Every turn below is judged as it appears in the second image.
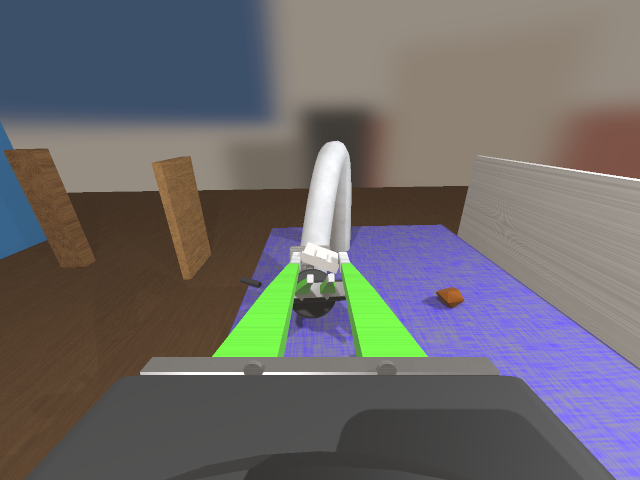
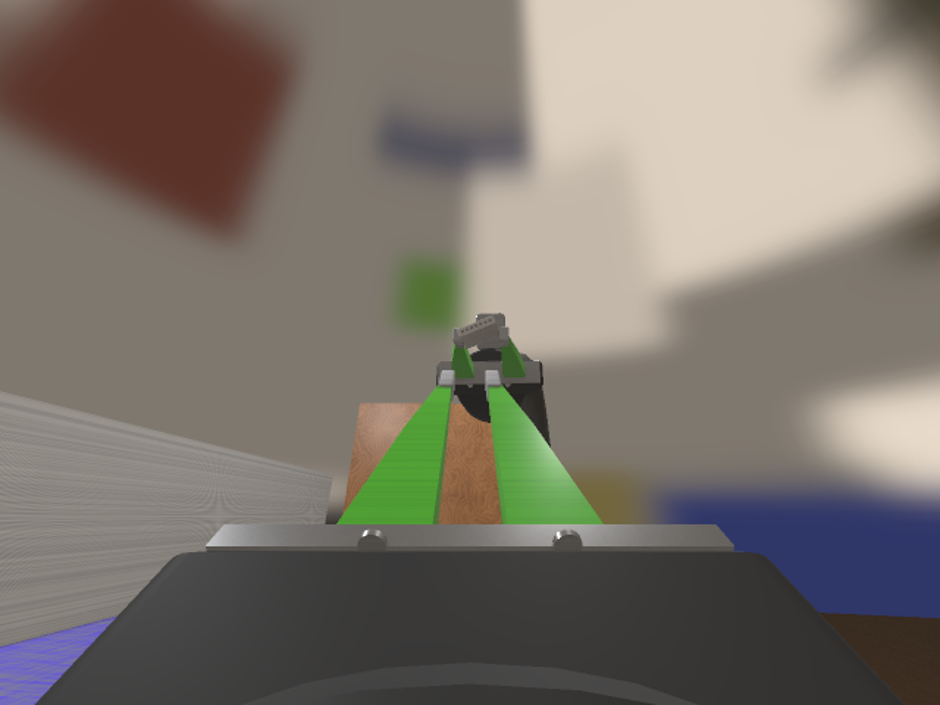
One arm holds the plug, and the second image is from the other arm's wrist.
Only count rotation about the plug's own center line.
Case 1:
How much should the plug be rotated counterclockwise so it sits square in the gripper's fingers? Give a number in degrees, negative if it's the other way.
-19.6
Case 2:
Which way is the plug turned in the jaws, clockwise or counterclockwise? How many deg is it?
19.6 degrees counterclockwise
